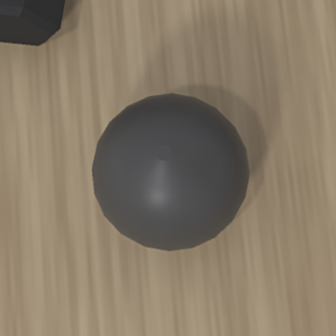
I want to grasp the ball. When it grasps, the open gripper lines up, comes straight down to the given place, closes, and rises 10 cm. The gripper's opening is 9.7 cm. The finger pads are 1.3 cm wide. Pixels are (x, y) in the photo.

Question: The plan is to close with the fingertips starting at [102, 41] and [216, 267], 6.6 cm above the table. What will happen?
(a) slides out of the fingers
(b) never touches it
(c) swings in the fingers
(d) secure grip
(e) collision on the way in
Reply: b
